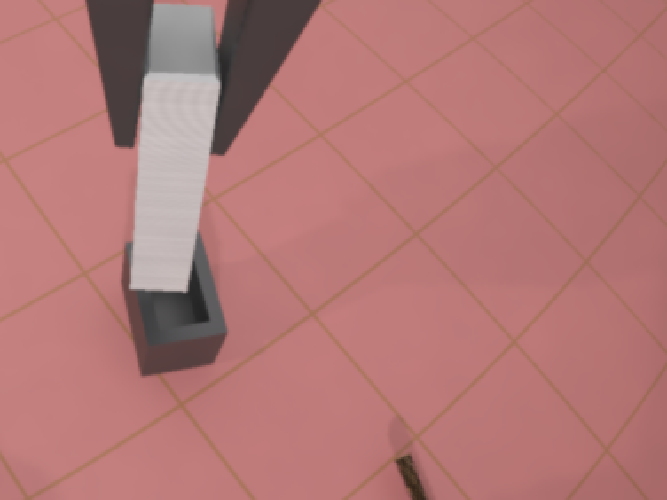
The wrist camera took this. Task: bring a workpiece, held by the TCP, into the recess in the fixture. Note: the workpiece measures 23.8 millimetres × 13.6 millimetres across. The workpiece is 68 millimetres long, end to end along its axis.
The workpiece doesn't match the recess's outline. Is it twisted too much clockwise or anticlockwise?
clockwise
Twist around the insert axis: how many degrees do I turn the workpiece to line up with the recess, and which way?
14.0°, counterclockwise
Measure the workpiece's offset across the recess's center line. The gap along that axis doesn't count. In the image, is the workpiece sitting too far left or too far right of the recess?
Left
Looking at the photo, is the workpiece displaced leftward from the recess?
Yes
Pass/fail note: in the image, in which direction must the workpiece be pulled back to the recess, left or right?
Right
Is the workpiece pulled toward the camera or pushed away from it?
pulled
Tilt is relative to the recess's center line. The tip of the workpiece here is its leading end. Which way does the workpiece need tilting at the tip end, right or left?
Left
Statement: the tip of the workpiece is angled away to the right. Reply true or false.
true
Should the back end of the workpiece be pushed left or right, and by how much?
Right, 2.9°
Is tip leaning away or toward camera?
toward
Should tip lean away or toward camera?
away
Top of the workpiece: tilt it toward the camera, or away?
Toward
